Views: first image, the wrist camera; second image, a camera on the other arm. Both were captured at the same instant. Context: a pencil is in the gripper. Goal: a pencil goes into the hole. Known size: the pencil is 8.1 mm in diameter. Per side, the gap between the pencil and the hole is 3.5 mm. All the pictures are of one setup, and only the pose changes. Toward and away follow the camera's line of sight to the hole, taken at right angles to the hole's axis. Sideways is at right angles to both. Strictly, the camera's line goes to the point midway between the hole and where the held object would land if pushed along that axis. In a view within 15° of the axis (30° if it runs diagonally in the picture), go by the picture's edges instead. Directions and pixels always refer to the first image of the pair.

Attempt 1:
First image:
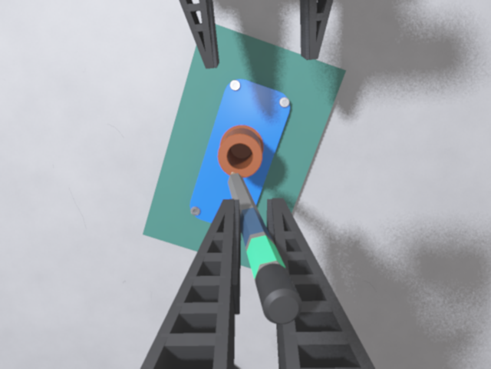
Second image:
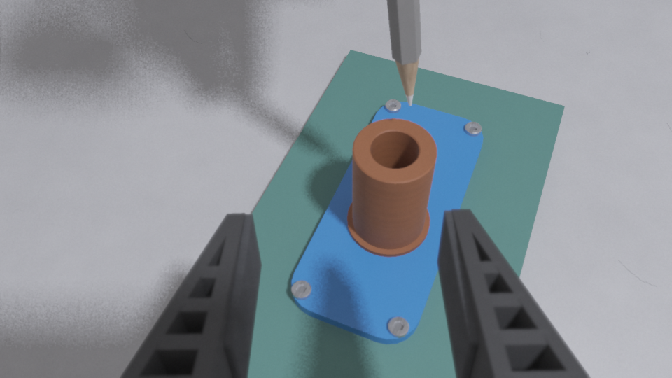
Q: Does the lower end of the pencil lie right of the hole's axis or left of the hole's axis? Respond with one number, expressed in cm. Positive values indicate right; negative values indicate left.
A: -0.38

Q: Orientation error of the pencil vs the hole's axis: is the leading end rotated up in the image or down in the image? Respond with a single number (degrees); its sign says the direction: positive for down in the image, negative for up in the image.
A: 0

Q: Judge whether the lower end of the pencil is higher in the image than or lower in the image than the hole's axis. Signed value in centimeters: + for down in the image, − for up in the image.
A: 0.70
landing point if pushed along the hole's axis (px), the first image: [233, 168]
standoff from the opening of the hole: 1.23 cm

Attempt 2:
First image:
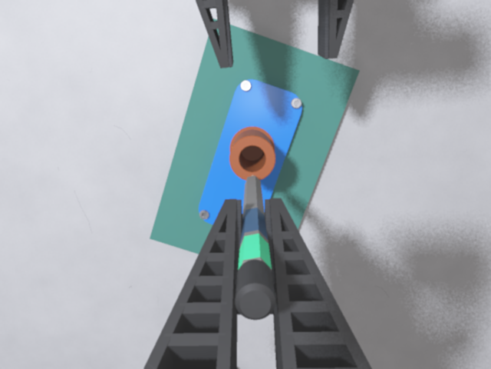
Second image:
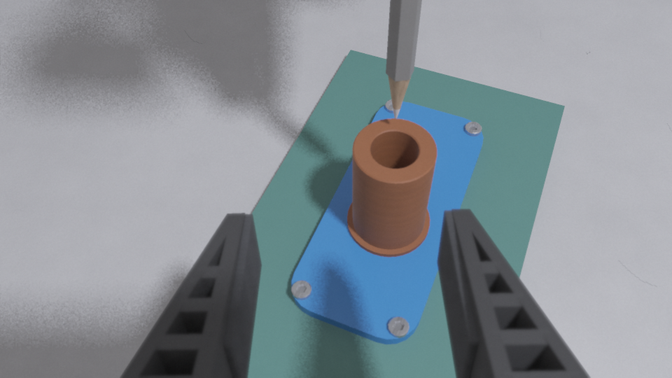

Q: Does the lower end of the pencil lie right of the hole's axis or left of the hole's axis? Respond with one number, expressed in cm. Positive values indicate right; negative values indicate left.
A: 0.01

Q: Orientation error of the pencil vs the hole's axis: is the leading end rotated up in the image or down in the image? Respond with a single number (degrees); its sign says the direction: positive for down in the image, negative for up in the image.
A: 1

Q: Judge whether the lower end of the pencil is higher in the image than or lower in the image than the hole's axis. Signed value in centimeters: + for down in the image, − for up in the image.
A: 0.86
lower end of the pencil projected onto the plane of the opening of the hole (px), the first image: [252, 173]
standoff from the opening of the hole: 0.49 cm

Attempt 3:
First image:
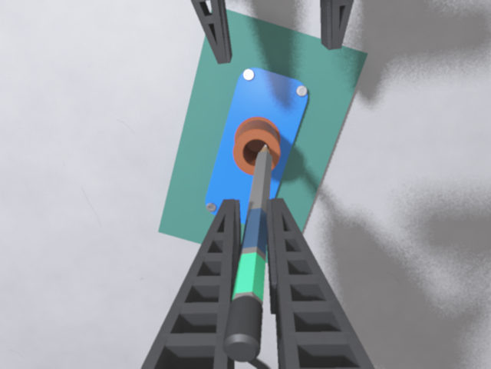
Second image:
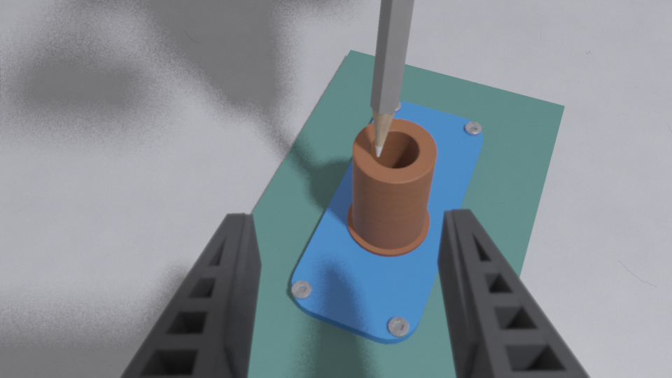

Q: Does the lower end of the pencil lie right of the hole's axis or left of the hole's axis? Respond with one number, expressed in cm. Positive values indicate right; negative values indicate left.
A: 0.49

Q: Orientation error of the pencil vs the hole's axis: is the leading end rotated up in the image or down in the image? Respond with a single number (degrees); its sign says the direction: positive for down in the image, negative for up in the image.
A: -8

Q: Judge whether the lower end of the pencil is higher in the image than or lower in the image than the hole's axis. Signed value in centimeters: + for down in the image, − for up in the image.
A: -0.46
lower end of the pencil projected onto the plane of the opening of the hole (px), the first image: [265, 144]
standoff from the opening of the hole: 0.15 cm

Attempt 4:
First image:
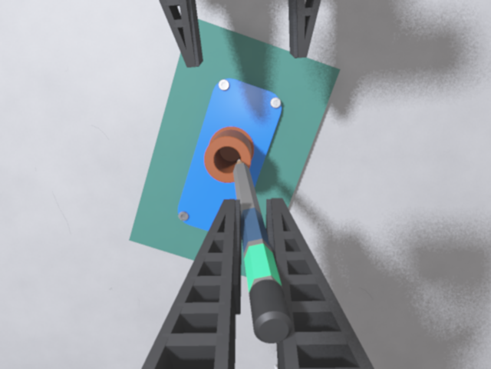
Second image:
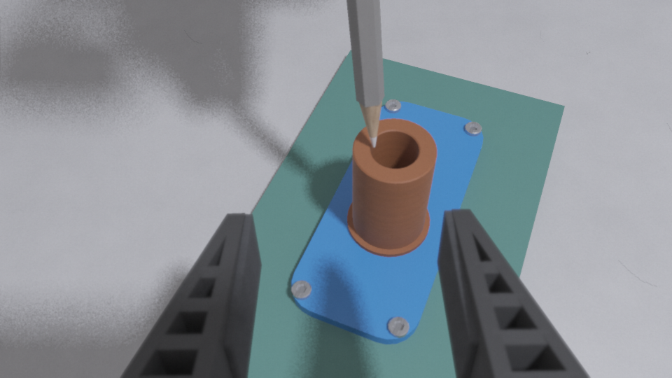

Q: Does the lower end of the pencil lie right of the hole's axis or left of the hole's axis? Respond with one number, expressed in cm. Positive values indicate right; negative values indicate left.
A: 0.65

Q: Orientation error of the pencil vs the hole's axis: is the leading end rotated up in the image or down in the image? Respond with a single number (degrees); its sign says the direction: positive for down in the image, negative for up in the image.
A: -5

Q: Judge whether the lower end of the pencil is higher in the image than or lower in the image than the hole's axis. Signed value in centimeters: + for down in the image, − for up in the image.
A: -0.02
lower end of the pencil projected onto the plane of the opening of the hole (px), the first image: [239, 159]
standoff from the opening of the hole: 0.09 cm

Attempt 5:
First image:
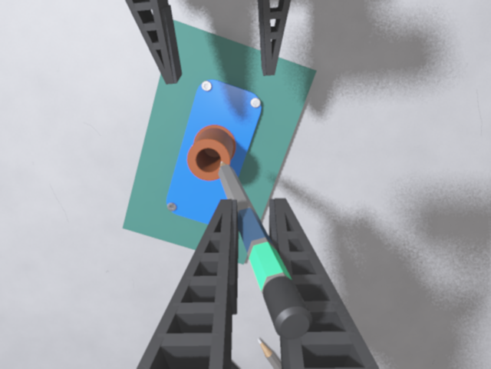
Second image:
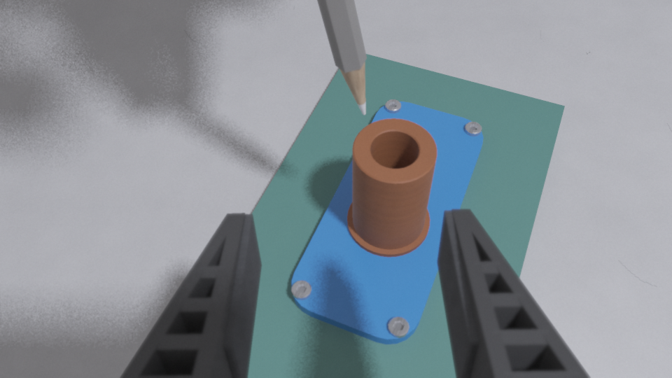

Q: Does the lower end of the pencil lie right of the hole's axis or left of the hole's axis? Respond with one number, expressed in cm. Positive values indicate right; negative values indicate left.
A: 0.74

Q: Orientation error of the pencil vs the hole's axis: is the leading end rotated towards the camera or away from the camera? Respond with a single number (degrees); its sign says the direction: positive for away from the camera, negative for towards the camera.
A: 4

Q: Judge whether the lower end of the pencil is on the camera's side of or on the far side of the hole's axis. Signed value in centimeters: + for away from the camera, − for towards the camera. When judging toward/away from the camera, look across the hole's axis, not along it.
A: -0.74
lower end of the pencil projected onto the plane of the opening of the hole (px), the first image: [224, 153]
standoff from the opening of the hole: 1.96 cm

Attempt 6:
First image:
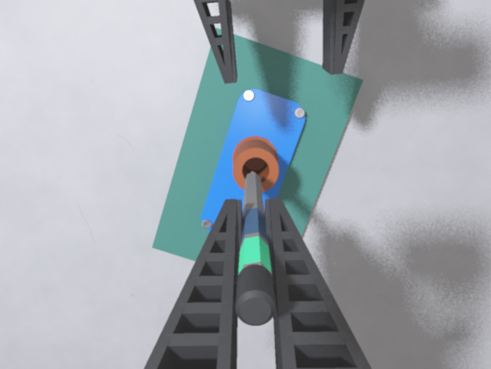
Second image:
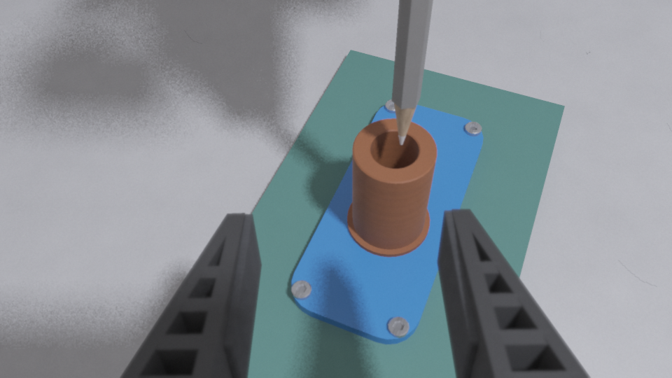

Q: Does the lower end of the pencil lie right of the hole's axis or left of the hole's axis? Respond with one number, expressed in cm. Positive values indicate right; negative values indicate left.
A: -0.19

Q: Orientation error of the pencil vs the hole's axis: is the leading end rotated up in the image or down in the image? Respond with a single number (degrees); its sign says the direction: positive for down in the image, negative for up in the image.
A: 0

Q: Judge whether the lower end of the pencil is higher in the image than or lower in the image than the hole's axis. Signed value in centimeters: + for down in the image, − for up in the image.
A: 0.01
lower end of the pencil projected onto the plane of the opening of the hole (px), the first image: [252, 171]
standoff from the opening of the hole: 0.23 cm
